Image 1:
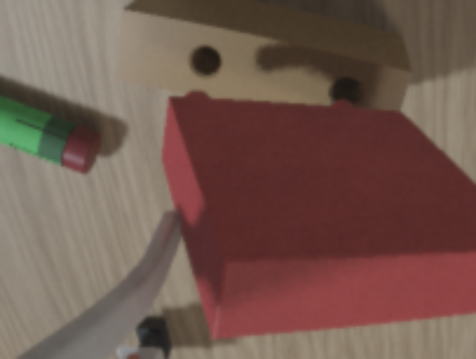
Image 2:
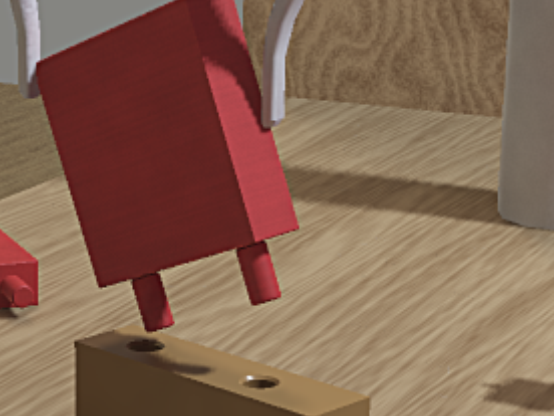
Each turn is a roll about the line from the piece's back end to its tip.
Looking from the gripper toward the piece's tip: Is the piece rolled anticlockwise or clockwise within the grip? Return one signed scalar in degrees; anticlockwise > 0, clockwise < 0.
-15

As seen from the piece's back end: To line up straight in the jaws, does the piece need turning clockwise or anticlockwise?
anticlockwise

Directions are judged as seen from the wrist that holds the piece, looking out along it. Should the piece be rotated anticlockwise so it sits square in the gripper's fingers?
yes

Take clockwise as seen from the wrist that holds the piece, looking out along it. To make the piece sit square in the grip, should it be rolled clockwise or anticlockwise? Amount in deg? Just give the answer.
anticlockwise, 15 degrees
